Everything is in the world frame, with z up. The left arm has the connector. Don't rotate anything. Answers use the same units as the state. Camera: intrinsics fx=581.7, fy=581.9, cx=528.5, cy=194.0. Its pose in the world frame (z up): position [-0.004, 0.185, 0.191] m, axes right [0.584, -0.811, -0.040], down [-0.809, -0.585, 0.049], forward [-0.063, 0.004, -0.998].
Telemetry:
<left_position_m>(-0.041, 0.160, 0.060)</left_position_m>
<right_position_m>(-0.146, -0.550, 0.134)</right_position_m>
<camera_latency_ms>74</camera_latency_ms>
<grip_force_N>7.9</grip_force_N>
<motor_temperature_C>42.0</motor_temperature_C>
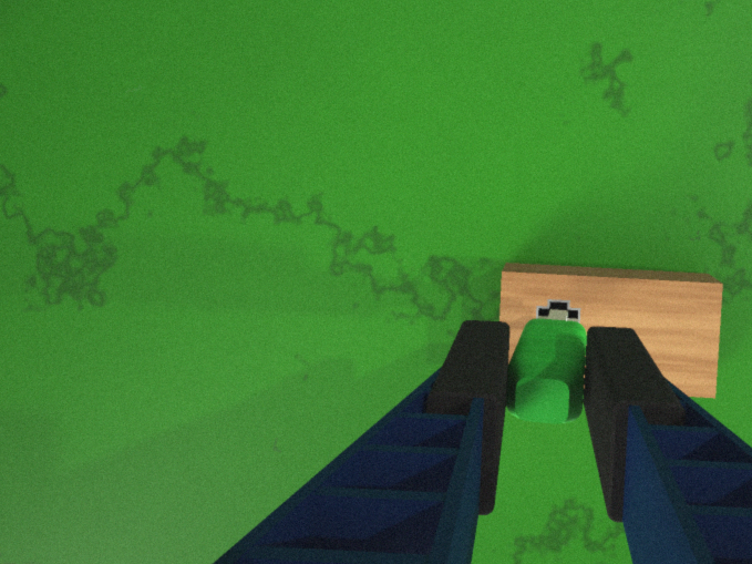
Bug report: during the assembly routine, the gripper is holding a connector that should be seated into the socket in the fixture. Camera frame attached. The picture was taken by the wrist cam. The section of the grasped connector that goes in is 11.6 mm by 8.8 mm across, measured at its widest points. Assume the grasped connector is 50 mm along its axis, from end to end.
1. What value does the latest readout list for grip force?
7.9 N

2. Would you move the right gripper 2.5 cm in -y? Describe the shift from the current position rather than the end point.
(0.000, -0.025, 0.000)

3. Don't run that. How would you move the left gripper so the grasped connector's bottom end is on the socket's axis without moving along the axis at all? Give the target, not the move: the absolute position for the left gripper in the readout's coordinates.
(-0.041, 0.160, 0.060)
